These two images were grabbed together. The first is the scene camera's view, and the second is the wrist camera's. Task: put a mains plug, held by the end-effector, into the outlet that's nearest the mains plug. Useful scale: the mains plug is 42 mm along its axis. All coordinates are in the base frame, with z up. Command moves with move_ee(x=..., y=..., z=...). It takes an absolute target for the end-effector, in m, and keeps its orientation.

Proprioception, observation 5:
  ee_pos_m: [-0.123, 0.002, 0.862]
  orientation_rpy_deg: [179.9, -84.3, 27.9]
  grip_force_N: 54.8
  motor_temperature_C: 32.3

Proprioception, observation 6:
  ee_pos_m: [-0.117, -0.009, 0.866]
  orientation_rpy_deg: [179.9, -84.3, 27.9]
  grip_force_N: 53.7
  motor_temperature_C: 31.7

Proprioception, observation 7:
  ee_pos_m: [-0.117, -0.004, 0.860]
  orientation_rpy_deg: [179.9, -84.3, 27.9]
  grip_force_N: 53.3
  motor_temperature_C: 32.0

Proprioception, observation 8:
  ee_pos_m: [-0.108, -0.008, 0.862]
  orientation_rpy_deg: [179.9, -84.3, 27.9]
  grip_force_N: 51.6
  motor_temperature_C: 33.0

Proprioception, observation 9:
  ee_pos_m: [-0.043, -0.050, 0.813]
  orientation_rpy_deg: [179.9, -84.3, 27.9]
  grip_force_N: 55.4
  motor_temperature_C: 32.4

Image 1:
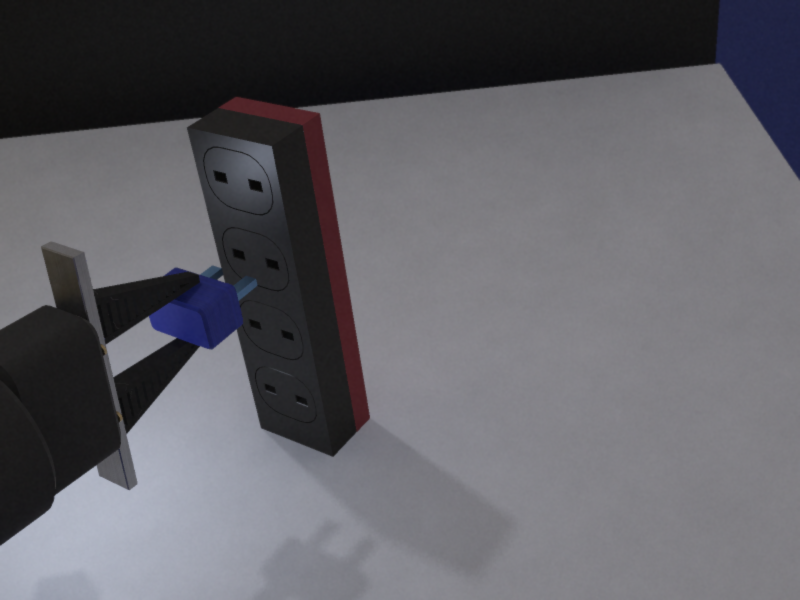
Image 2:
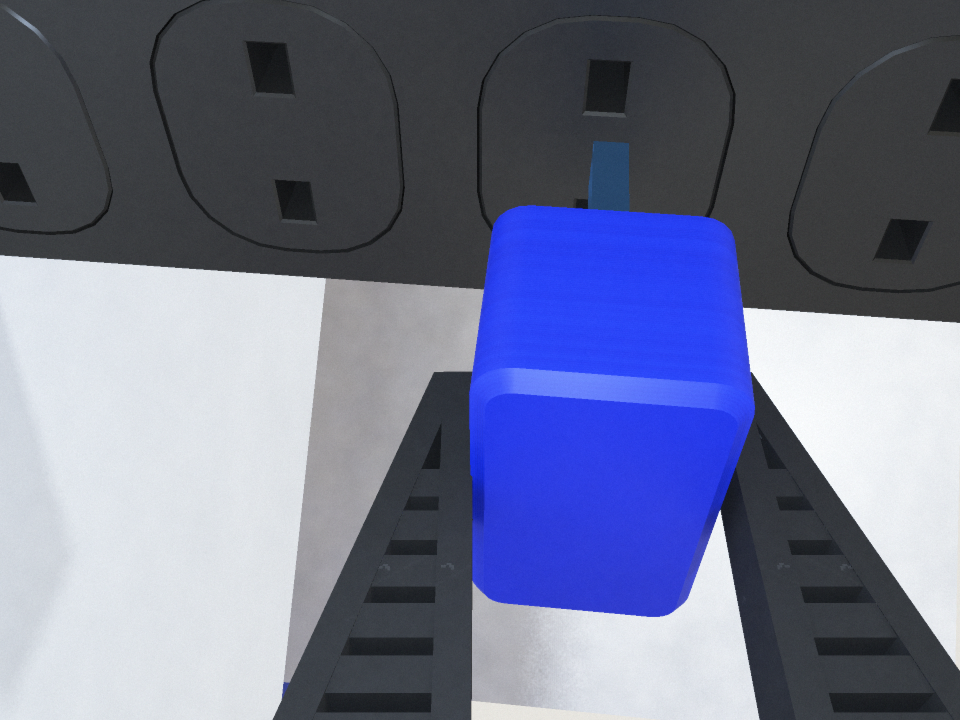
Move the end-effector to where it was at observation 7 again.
move_ee(x=-0.117, y=-0.004, z=0.860)
